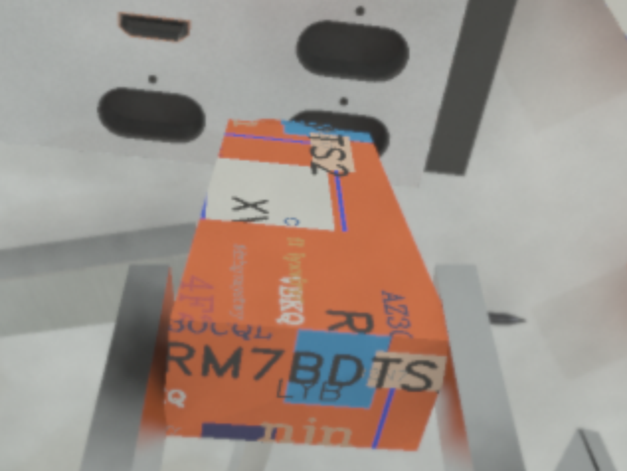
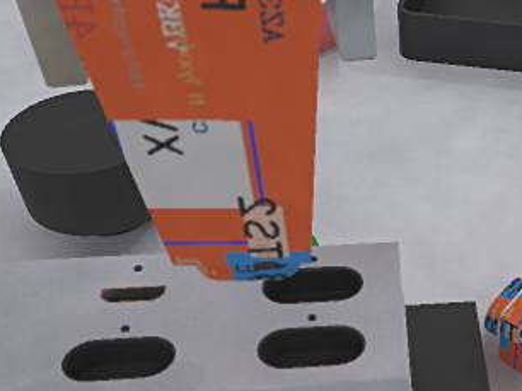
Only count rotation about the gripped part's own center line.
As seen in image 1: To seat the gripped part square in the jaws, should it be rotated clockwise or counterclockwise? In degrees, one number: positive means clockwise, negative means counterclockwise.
-8
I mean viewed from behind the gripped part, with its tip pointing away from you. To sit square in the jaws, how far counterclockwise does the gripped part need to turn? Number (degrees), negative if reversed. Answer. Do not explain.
+8
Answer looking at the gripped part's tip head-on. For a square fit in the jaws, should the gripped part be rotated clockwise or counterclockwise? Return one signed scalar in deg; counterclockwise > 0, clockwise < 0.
-8
